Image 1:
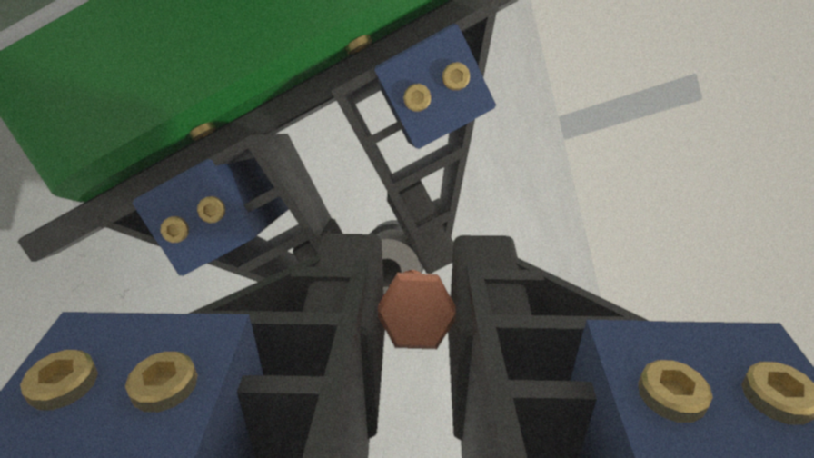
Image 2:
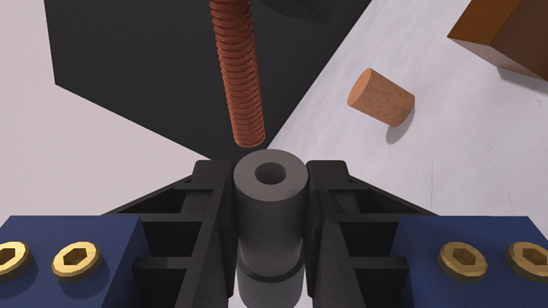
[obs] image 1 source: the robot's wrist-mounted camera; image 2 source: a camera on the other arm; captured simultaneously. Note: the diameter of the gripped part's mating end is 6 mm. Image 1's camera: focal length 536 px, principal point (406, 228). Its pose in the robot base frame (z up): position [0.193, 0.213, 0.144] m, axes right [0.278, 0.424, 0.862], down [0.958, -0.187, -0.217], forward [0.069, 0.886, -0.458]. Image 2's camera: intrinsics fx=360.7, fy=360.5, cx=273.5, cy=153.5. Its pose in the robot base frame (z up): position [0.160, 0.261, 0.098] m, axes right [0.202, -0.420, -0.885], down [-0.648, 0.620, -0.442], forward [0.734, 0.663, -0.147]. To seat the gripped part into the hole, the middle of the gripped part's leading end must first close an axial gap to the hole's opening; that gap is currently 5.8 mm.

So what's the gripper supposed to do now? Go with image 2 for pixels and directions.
Swing the gripped part's rear end 4.2° to the right and 3.5° further from the camera, pivoting on its leading end. Move the gripped part 3.9 mm to the right and 3.8 mm nearer to the camera. Then push it straight in.
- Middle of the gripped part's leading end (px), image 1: (411, 284)
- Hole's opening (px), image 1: (387, 272)
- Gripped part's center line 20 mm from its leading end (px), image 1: (413, 295)
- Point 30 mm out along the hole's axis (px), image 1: (375, 303)
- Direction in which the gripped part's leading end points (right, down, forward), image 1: [-0.01, 0.01, 1.00]
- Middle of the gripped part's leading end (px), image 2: (249, 138)
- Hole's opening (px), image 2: (270, 173)
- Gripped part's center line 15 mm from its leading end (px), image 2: (239, 69)
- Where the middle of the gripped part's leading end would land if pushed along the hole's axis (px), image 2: (251, 160)
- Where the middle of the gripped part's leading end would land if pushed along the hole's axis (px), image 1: (411, 279)
